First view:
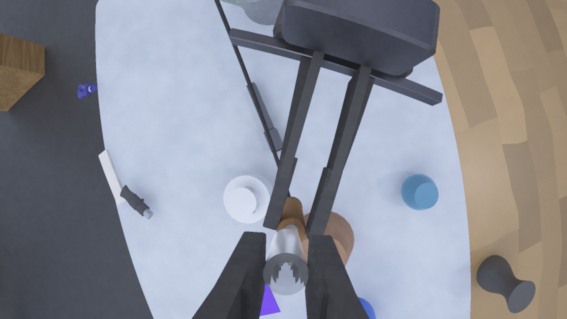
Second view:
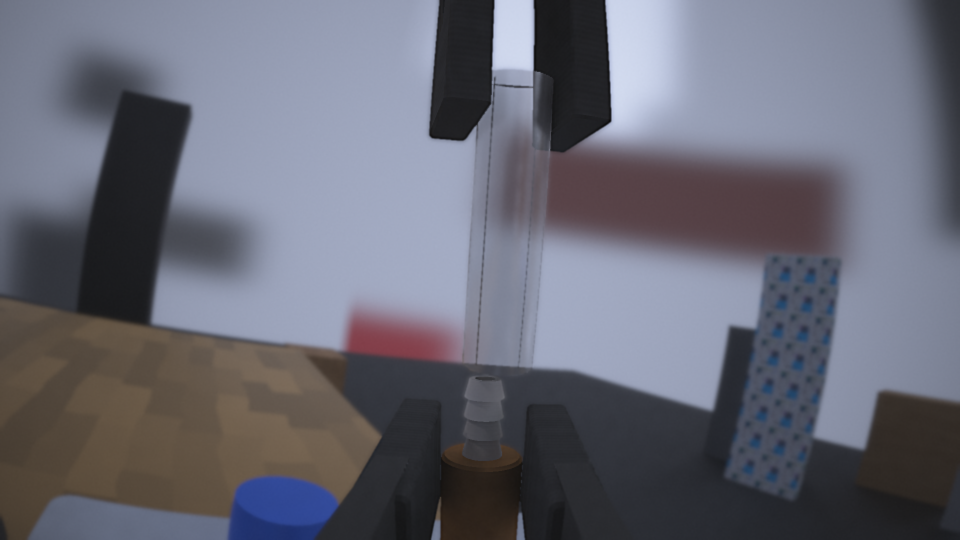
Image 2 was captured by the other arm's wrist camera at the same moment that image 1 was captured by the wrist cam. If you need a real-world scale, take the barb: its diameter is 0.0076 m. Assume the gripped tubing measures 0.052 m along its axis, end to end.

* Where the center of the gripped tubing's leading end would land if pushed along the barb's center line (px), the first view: [286, 240]
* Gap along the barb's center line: 2.6 mm

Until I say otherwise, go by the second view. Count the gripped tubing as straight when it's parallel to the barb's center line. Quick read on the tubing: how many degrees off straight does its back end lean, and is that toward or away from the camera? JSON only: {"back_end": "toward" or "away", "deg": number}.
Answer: {"back_end": "toward", "deg": 9}

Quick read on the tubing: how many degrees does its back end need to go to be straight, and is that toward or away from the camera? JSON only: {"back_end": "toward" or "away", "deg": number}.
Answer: {"back_end": "away", "deg": 9}

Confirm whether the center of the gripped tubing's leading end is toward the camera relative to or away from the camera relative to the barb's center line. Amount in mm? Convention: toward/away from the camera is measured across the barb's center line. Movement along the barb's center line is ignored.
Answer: Away, 0.5 mm
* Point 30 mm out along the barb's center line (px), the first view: [290, 267]
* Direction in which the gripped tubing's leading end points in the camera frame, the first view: [0.01, 0.11, 0.99]
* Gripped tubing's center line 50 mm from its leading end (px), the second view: [516, 89]
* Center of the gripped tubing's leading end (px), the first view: [286, 242]
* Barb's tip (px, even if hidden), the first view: [290, 241]
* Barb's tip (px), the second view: [485, 378]

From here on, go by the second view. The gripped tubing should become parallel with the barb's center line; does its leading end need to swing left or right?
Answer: Right

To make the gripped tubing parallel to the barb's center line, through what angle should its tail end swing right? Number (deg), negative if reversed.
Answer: -2
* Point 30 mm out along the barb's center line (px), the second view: [491, 215]
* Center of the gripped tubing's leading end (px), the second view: [497, 364]
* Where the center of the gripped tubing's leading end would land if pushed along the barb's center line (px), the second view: [496, 378]
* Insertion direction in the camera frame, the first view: [0.03, -0.06, 1.00]
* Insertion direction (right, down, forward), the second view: [-0.04, 1.00, -0.03]
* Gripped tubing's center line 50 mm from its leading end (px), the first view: [285, 272]
